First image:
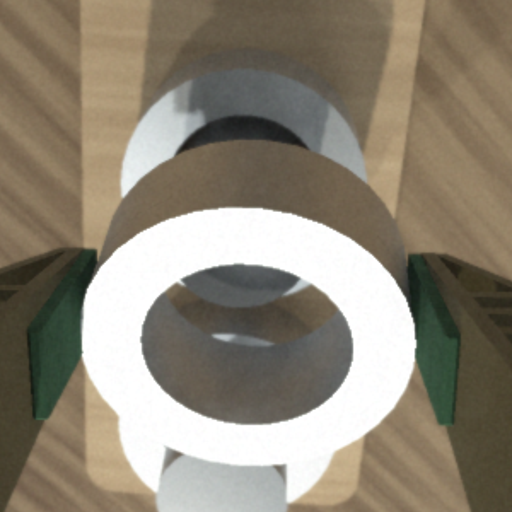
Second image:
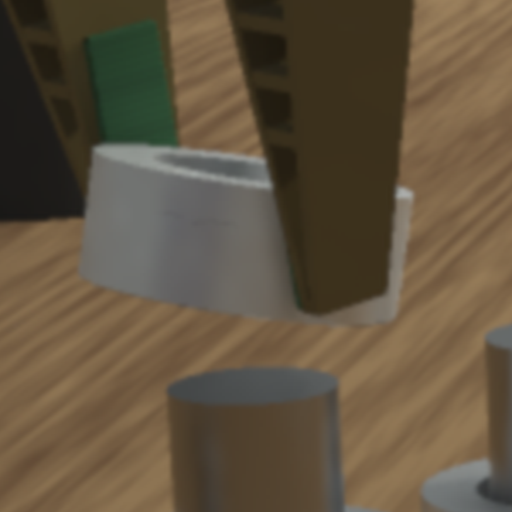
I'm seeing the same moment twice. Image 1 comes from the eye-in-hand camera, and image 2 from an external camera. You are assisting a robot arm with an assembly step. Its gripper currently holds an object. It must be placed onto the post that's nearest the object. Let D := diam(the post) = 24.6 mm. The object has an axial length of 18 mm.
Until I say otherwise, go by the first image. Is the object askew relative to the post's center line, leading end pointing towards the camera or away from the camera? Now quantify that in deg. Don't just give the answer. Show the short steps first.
If it were straight, the object would be seen about 25° from end-on
It's seen about 36° from end-on
Its rear end leans 36 - 25 = 11° away from the camera, so its leading end points towards the camera
Answer: Towards, 11°

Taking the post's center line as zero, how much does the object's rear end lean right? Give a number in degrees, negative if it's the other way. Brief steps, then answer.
Leading end at (254, 272)
10 mm back along its center line: (250, 314)
If it were straight, that would be at (252, 302)
The difference has a component of 1.1 px left
At about 7.08 px/mm, that's 1.1 / 7.08 = 0.2 mm
Its rear end leans asin(0.2 / 10) = 1° that way, so its leading end points right
Answer: -1

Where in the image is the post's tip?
(238, 240)

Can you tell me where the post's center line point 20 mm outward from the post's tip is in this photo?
(232, 294)

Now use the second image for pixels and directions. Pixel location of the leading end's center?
(237, 296)

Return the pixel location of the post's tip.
(252, 385)

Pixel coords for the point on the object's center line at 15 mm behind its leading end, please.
(251, 190)

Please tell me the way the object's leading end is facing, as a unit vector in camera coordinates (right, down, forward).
[-0.14, 0.96, 0.23]

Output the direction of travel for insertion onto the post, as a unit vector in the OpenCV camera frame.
[0.04, 0.95, 0.31]

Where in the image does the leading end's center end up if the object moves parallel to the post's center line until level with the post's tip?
(241, 382)

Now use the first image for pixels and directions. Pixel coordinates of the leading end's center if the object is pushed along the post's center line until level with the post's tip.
(256, 240)

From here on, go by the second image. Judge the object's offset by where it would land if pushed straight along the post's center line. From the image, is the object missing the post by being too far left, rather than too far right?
Yes
